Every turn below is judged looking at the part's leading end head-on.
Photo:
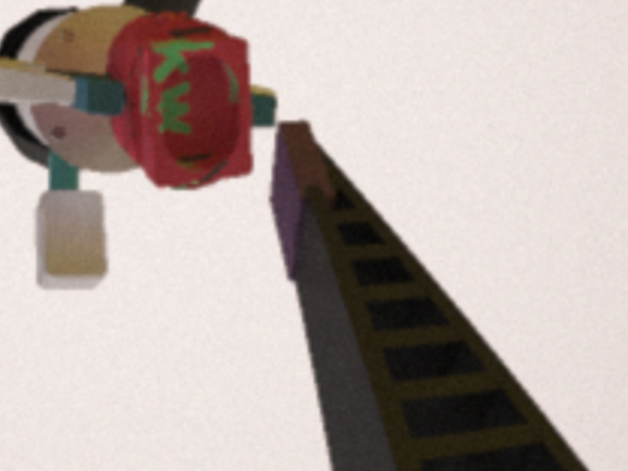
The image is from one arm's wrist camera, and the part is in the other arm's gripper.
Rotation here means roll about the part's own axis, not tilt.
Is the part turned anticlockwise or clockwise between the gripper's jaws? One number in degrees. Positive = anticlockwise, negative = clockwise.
+11
